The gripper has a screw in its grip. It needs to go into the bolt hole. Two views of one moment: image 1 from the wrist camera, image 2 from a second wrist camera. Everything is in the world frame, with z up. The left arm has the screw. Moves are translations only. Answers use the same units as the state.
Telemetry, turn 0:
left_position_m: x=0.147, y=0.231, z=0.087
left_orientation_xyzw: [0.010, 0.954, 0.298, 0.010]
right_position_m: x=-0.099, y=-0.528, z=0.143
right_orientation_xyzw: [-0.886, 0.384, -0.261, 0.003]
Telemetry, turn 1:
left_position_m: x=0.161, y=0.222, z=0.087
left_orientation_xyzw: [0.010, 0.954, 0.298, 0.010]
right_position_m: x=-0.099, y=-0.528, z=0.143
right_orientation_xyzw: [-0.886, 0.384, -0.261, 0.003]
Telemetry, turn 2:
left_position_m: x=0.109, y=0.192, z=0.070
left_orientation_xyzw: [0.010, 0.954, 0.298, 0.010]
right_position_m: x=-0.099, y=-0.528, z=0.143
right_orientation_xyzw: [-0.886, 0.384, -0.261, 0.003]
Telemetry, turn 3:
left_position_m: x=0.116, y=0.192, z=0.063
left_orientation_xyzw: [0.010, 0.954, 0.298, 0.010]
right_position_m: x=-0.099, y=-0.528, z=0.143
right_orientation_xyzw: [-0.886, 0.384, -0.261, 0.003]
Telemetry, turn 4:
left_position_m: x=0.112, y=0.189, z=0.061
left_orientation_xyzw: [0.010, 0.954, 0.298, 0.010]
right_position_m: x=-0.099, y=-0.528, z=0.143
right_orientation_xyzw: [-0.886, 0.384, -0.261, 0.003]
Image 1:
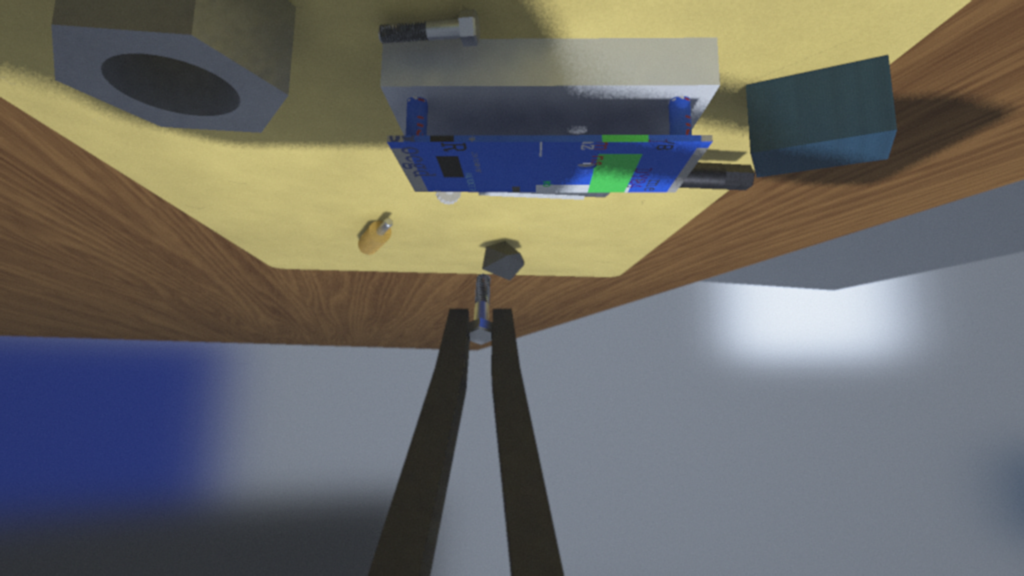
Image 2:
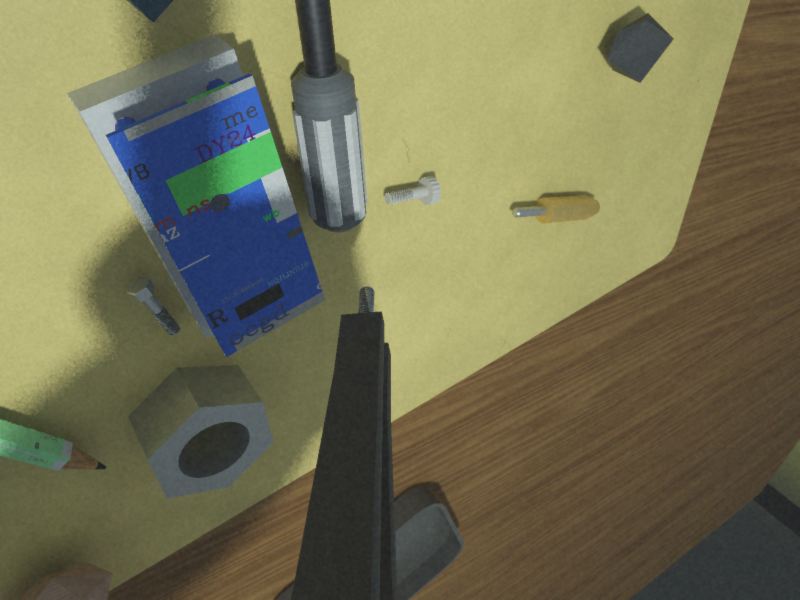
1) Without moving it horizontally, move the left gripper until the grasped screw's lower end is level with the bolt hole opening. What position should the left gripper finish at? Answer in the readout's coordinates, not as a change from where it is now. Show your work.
Now at x=0.112, y=0.189, z=0.061
Move by x=0.000, y=0.000, z=-0.024
x: 0.112 + 0.000 = 0.112
y: 0.189 + 0.000 = 0.189
z: 0.061 - 0.024 = 0.037
Answer: x=0.112, y=0.189, z=0.037
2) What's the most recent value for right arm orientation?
[-0.886, 0.384, -0.261, 0.003]
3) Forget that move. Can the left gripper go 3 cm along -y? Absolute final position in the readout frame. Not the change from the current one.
x=0.112, y=0.159, z=0.061
